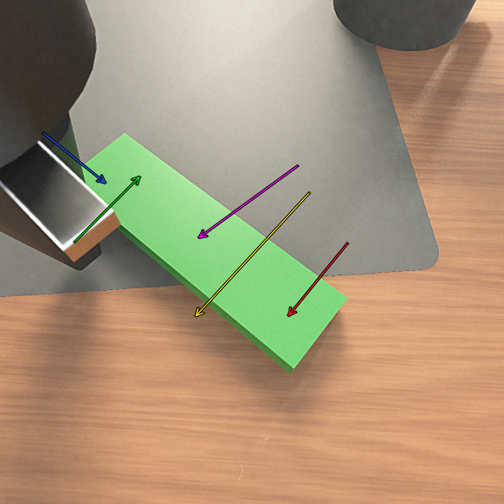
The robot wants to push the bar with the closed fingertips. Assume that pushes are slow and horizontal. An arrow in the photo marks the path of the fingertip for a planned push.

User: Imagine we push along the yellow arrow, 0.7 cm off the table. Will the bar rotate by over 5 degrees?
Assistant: Yes.
